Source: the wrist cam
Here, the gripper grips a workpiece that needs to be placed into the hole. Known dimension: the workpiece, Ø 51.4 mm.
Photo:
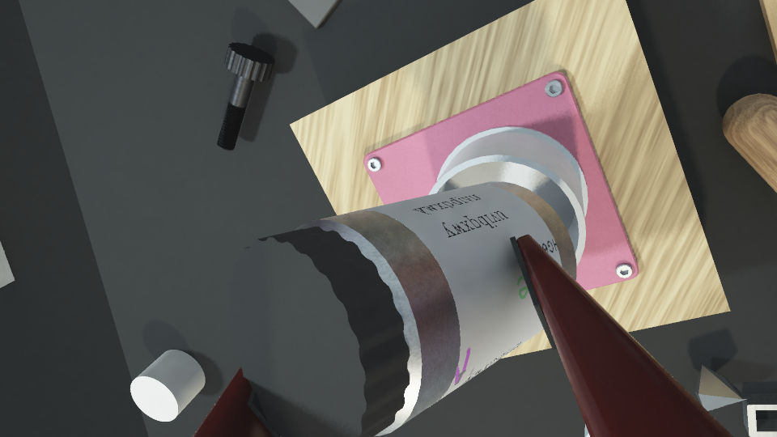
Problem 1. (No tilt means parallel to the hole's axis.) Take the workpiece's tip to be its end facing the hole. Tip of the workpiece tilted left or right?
Right

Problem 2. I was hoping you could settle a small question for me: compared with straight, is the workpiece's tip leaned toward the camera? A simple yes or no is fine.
No

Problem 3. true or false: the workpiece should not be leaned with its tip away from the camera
true

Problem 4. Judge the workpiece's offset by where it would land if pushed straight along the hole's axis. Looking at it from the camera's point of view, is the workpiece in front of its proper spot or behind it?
behind

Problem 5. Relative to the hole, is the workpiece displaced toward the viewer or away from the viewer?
Away from the viewer

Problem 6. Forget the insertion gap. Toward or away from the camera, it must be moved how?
Toward the camera

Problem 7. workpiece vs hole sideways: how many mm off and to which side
3.5 mm, right

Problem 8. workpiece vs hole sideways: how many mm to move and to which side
3.5 mm, left
